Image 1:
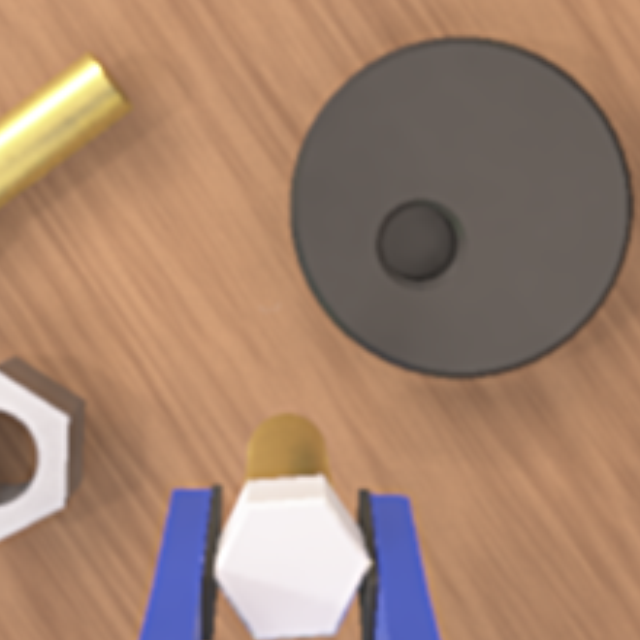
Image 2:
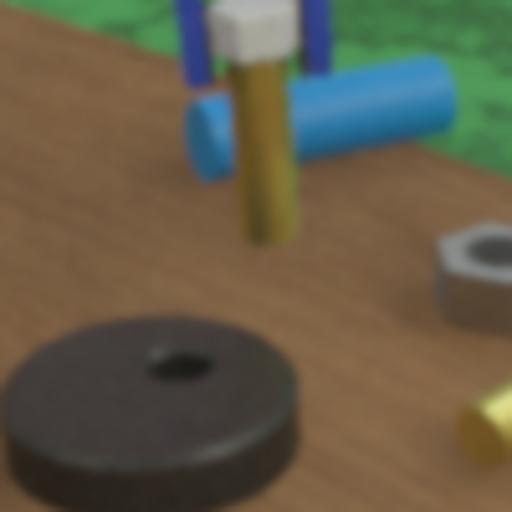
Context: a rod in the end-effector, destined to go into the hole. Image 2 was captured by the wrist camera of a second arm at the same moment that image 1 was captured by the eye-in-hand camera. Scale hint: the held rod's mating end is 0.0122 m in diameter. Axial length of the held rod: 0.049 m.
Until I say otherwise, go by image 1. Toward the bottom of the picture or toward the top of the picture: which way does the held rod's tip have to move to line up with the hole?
up

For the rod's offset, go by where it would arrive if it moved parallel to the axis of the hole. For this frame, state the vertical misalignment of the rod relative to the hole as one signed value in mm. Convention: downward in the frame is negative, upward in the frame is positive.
-32 mm

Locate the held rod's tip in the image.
(287, 452)

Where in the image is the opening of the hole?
(421, 244)

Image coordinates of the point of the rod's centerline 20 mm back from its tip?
(288, 491)

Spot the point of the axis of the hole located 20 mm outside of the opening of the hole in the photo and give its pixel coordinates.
(434, 253)

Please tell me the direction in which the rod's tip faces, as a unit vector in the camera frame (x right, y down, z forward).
[-0.01, -0.03, 1.00]

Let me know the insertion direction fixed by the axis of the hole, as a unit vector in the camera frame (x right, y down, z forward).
[0.03, -0.03, 1.00]

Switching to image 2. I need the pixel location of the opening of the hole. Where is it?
(180, 362)

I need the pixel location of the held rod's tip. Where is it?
(269, 233)

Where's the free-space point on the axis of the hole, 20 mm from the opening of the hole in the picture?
(173, 267)

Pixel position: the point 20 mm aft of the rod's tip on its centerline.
(263, 142)

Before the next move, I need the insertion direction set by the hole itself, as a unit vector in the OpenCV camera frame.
[0.03, 0.80, 0.59]

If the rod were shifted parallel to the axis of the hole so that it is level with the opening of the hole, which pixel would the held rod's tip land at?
(271, 280)

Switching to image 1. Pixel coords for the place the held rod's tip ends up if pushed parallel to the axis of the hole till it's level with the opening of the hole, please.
(289, 435)
